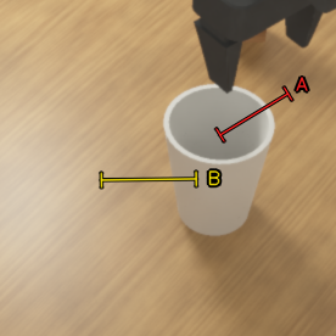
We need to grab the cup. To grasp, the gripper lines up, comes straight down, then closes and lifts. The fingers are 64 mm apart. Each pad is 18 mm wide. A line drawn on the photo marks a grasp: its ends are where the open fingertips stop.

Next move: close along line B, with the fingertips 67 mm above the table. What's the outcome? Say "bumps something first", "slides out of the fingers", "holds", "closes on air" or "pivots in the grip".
bumps something first
